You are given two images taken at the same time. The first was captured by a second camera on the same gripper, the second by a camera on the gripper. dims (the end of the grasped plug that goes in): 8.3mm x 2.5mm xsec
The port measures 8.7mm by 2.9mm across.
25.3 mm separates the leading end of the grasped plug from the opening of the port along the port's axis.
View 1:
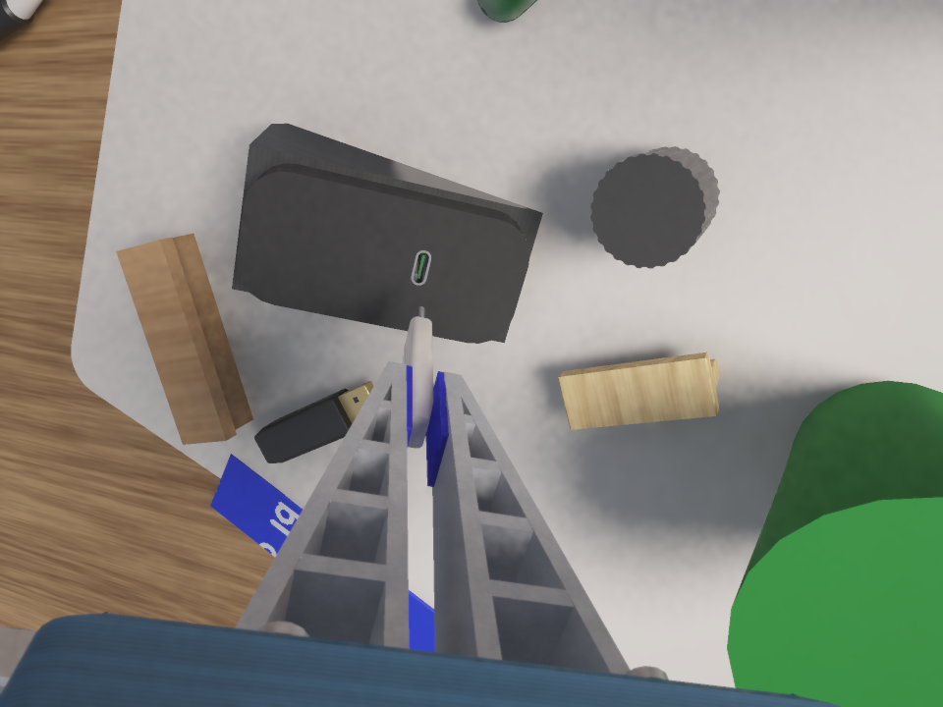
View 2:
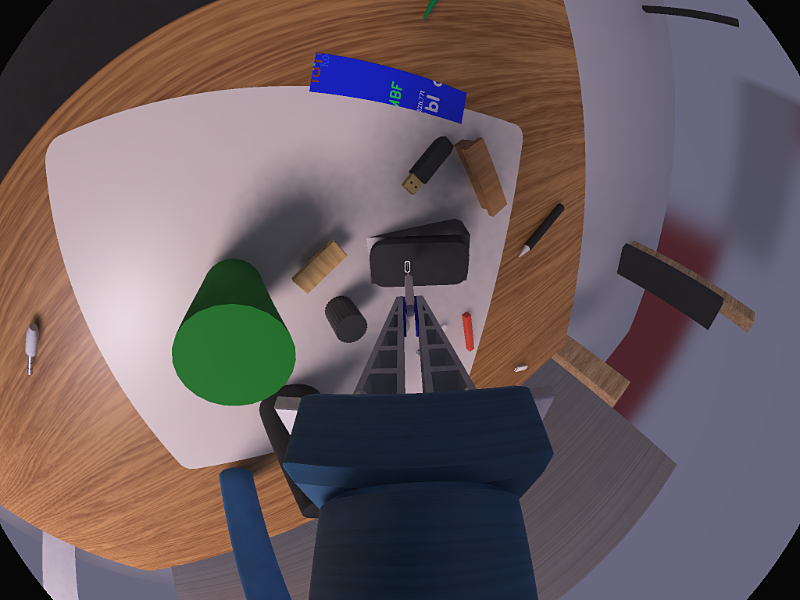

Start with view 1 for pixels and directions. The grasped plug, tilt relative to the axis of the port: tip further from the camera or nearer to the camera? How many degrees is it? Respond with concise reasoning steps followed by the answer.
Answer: If it were straight, the grasped plug would be seen about 23° from end-on
It's seen about 29° from end-on
Its rear end leans 29 - 23 = 6° further from the camera, so its tip points nearer to the camera
=> Nearer, 6 degrees

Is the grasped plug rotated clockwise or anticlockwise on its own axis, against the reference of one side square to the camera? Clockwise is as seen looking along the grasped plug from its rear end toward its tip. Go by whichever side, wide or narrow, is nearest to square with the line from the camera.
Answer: Clockwise

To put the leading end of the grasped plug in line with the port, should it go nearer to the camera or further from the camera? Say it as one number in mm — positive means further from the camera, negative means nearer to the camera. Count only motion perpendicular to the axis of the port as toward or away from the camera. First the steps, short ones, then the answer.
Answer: View 1: tip at [418, 321], port at [421, 268]
View 2: tip at [408, 277], port at [407, 266]
Let g be the gap along the axis, d the offset away from view 1's camera, and s the offset to the right in view 1
s ≈ -1.3 mm
In view 1 it looks 12.5 mm out along the axis: 0.33 g + 0.94 d + 0.01 s = 12.5
In view 2 it looks 7.5 mm out along the axis: 0.46 g - 0.87 d + 0.21 s = 7.5
Solving: g = 25.3 mm, d = 4.4 mm
=> -4.4

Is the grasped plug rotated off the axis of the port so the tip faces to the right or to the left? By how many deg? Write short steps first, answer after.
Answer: Tip at [418, 321]
30 mm back along its center line: [417, 391]
If it were straight, that would be at [419, 380]
The difference has a component of 3.3 px to the left
At about 4.95 px/mm, that's 3.3 / 4.95 = 0.7 mm
Its rear end leans asin(0.7 / 30) = 1° that way, so its tip points to the right
=> Right, 1 degree
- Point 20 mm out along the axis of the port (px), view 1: [422, 295]
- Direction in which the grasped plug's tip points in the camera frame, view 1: [-0.06, -0.52, 0.85]
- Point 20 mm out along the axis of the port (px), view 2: [408, 279]
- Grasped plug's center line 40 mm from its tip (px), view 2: [410, 307]
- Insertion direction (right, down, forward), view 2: [0.00, -0.56, 0.83]
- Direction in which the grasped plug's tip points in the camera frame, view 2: [0.00, -0.48, 0.88]
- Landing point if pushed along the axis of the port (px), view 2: [407, 261]
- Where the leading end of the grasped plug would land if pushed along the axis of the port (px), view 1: [416, 283]
